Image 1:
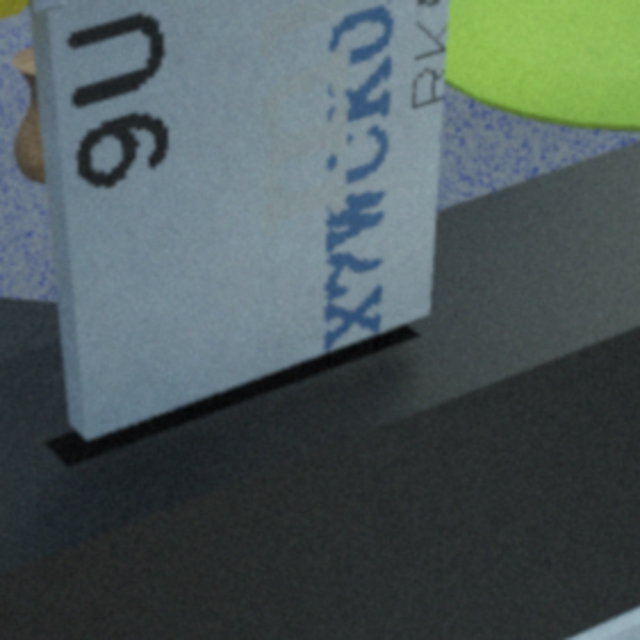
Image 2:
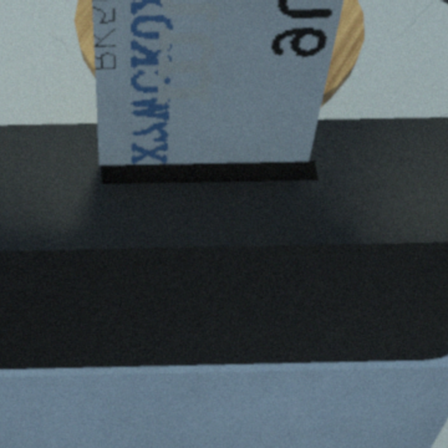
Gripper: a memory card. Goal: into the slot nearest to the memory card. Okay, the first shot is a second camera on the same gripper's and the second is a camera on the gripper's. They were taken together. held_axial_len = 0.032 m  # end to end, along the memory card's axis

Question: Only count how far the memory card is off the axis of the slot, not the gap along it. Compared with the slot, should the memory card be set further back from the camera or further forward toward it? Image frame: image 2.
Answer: Further forward
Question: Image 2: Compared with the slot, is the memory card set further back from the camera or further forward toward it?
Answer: Further back
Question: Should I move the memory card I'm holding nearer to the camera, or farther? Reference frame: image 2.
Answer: I should move it nearer.
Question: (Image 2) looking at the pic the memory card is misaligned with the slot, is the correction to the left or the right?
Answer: to the right
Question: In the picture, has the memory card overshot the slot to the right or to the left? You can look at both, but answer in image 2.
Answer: It has overshot to the left.
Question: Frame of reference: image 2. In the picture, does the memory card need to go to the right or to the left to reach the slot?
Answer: It needs to go to the right.
